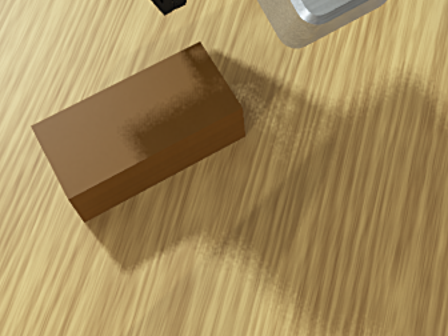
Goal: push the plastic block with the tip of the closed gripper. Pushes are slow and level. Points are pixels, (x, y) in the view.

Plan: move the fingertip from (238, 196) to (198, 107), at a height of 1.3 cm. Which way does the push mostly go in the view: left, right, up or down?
up

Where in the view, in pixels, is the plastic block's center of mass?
(142, 131)

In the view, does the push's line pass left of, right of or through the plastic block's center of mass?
Right of it

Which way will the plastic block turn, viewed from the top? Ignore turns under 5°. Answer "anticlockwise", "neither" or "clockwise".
anticlockwise
